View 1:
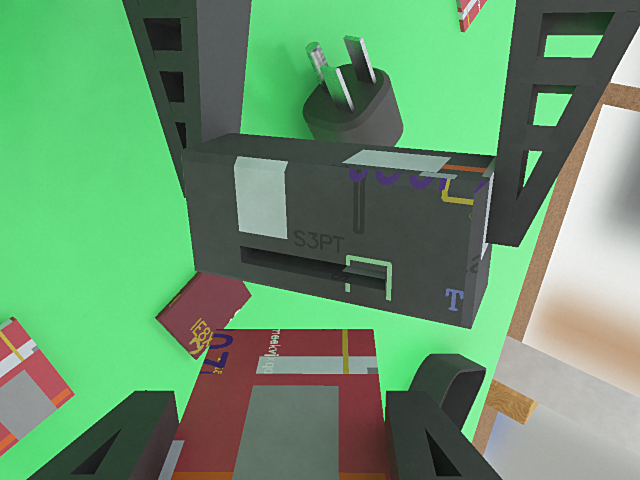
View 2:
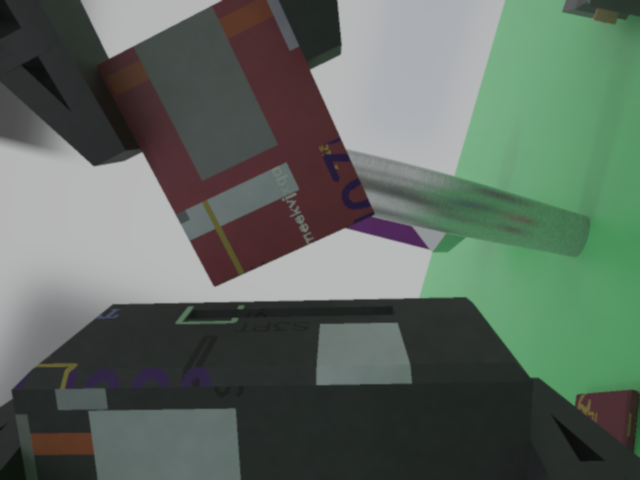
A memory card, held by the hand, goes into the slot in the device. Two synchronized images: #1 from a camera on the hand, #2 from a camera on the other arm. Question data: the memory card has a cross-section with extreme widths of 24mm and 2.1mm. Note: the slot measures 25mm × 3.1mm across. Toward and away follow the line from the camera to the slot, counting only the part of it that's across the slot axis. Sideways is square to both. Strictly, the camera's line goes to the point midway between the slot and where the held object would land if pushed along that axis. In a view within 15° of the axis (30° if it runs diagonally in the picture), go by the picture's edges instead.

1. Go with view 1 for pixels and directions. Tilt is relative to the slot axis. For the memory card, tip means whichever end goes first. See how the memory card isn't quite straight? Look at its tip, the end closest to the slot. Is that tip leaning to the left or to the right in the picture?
Left
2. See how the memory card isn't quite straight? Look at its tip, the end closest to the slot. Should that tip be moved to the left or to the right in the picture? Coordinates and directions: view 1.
Right
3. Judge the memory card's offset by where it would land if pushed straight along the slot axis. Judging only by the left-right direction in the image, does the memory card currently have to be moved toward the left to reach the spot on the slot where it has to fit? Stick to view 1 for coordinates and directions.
Yes
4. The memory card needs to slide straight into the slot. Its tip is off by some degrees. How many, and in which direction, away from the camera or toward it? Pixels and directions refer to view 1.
15 degrees, away from the camera.
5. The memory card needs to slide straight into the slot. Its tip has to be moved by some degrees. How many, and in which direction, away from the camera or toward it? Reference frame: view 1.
15 degrees, toward the camera.
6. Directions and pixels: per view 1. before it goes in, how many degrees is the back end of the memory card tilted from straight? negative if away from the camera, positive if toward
+15°
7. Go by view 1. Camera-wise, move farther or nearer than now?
Nearer
